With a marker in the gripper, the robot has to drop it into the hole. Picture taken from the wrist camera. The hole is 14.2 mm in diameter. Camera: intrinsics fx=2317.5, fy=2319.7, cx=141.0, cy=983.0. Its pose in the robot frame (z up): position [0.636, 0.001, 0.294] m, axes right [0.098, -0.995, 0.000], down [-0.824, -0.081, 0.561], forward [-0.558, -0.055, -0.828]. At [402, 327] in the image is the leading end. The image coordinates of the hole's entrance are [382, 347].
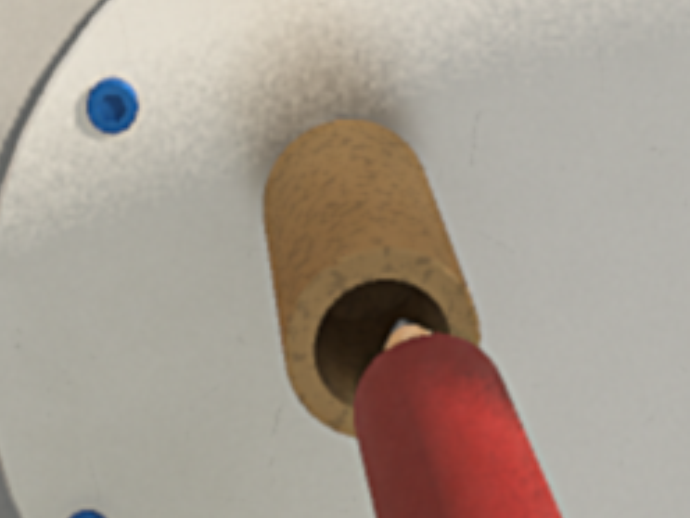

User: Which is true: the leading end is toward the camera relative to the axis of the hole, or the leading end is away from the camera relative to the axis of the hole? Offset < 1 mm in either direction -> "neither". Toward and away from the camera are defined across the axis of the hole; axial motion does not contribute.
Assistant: toward
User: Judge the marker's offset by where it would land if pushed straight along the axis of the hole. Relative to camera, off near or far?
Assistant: Near
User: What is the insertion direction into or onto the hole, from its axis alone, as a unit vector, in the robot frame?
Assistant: [0.00, 0.00, -1.00]
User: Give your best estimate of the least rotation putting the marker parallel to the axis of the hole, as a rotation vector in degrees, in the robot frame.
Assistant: [0, -2, 0]
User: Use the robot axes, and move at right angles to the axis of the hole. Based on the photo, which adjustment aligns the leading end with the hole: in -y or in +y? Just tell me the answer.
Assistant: -y
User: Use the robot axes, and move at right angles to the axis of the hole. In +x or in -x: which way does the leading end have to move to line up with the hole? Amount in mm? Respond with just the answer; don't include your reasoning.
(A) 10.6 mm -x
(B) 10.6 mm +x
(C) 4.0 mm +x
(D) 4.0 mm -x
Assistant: A
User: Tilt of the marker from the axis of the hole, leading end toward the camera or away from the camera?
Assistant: away
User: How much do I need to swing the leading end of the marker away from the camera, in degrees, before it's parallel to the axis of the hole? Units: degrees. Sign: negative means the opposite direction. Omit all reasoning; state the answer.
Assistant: -2
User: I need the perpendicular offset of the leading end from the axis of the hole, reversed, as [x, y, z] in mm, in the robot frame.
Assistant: [-10.6, -2.1, 0.0]
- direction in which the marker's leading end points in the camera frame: [0.00, -0.53, 0.85]
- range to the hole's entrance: 24.8 cm
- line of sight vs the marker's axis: 17°
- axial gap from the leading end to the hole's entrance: 26.4 mm
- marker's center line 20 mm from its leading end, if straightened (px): [425, 406]
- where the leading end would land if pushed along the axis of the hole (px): [378, 241]
